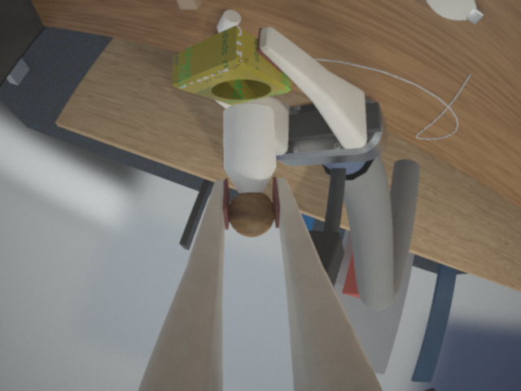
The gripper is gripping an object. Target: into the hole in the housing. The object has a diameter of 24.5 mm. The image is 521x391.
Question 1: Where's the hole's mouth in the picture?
[241, 90]
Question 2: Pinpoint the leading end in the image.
[248, 111]
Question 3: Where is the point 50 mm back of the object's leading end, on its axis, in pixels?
[251, 214]
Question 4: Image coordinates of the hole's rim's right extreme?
[271, 90]
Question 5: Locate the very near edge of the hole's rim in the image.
[240, 79]
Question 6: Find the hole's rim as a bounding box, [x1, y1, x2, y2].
[211, 79, 271, 99]
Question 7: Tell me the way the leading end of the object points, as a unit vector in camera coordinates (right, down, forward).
[-0.03, -1.00, 0.06]
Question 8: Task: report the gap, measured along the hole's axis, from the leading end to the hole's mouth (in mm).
11.1 mm
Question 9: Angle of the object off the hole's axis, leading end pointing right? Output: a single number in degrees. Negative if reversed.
0
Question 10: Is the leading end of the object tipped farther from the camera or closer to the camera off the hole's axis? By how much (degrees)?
farther, 4 deg
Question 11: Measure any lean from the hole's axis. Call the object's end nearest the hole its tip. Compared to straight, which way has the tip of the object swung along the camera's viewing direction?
Away from the camera
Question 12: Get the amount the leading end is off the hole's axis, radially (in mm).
3.3 mm
